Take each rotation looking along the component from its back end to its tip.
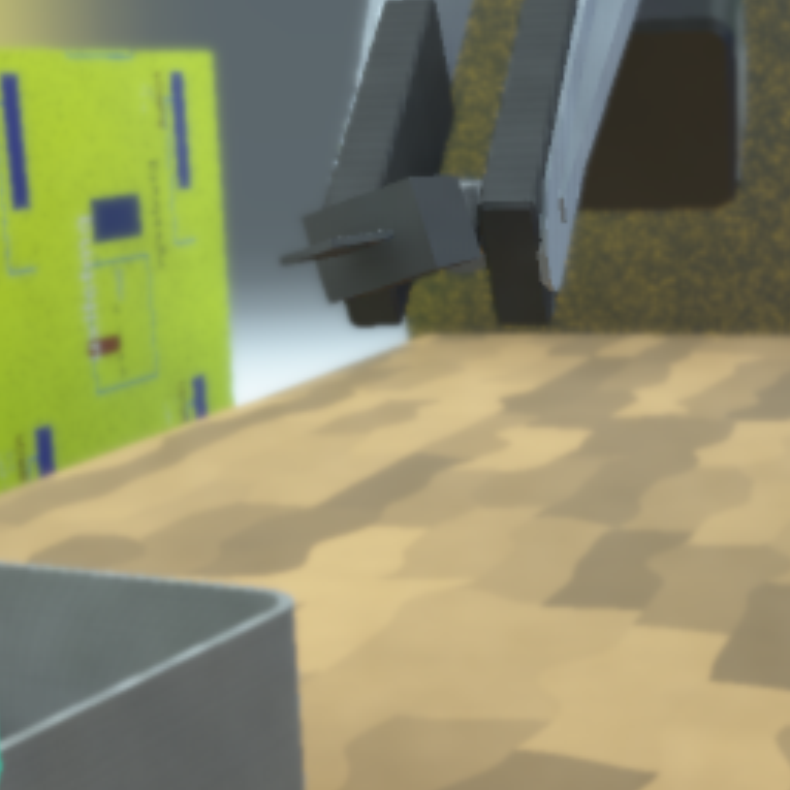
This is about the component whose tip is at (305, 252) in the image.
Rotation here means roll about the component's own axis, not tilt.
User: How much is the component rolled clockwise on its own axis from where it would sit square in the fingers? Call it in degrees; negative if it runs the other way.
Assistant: 17
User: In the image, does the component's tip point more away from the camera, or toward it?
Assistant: toward
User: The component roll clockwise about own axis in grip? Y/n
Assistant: yes
